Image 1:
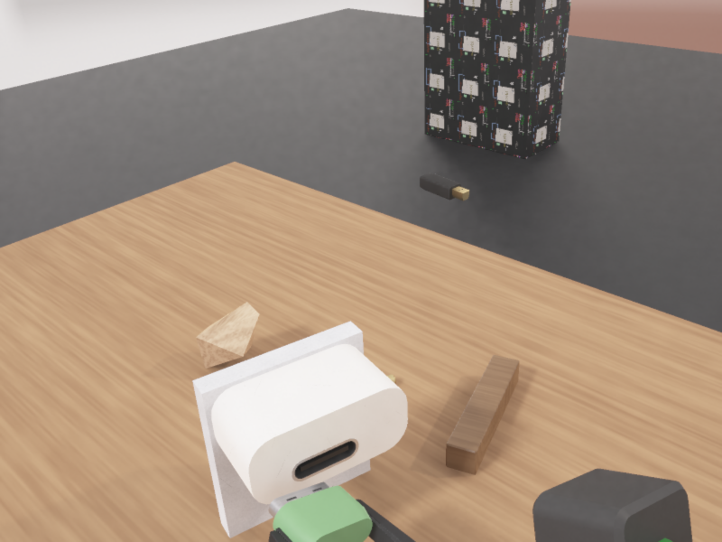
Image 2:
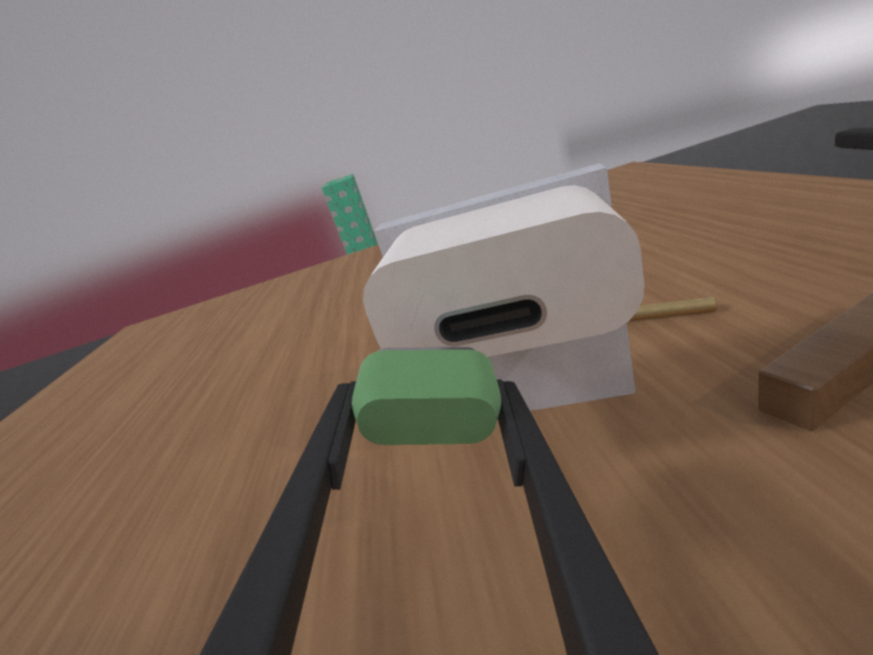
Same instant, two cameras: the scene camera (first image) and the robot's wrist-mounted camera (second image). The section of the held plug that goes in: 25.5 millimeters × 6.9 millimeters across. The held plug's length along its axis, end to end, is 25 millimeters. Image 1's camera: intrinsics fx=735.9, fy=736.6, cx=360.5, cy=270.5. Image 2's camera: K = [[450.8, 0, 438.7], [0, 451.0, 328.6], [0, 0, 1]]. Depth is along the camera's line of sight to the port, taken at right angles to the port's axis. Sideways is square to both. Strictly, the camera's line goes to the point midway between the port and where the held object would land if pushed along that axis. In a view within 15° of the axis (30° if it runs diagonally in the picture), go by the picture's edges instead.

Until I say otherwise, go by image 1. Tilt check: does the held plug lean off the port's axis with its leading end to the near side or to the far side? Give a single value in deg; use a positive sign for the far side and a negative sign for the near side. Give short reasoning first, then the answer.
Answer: If it were straight, the held plug would be seen about 50° from end-on
It's seen about 53° from end-on
Its rear end leans 53 - 50 = 3° to the far side, so its leading end points to the near side
Answer: -3

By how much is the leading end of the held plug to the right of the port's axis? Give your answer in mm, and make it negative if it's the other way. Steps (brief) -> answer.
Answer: Leading end at x=298, y=497, port at x=325, y=459
Gap along the axis ≈ 8.4 mm
Pushed straight in, it lands at x=287, y=483
Its miss has a component of 44.6 px left
Scale that way ≈ 2.79 px/mm
Offset = 44.6 / 2.79 = 16.0 mm
Answer: -16.0

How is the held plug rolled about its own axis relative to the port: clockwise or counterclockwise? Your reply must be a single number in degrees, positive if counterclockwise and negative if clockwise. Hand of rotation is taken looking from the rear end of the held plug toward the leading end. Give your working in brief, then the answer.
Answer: Across its leading end, its midline runs from x=268, y=507 to x=326, y=487
Matched to the port, that would run from x=268, y=516 to x=326, y=479
So it's rolled about 17° clockwise
Answer: -17

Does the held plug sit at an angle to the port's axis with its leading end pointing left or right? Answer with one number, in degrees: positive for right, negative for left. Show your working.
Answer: Leading end at x=298, y=497
20 mm back along its center line: x=332, y=531
If it were straight, that would be at x=325, y=534
The difference has a component of 7.6 px right
At about 3.08 px/mm, that's 7.6 / 3.08 = 2.5 mm
Its rear end leans asin(2.5 / 20) = 7° that way, so its leading end points left
Answer: -7
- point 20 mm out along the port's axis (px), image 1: x=353, y=493
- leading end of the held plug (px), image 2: x=426, y=359
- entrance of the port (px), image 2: x=489, y=321
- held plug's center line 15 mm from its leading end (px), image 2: x=426, y=393
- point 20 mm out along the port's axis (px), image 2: x=488, y=362
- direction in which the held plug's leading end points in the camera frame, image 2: [-0.03, -0.42, 0.91]
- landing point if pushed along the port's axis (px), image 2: x=430, y=343
